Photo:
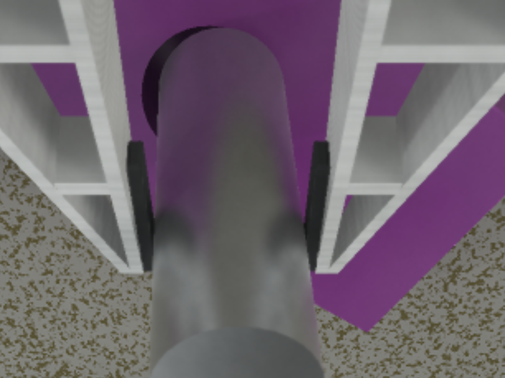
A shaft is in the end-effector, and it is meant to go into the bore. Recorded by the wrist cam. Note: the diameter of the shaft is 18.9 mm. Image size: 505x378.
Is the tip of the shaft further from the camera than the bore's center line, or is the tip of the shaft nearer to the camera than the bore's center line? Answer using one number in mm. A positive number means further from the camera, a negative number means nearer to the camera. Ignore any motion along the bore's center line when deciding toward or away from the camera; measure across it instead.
-1.0
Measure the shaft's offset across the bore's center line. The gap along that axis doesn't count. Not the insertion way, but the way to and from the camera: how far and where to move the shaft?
1.0 mm farther from the camera
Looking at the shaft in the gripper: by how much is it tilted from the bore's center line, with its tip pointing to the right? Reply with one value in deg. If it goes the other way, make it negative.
-1.2
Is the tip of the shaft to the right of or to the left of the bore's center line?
right
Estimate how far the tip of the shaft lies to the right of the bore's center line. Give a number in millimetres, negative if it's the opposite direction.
1.9
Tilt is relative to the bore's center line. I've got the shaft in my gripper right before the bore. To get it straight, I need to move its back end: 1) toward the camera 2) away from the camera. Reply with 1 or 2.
1
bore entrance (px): (209, 99)
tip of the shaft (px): (221, 94)
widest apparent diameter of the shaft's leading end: 125 px
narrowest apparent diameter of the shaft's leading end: 124 px
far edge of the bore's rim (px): (209, 162)
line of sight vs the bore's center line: 25.5°
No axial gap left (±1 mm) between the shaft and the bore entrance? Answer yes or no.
yes
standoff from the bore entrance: 0.7 mm
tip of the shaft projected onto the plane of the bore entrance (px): (221, 92)
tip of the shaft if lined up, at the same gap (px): (209, 101)
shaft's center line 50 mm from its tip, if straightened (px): (224, 308)
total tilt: 3.1°
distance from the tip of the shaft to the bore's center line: 2.2 mm
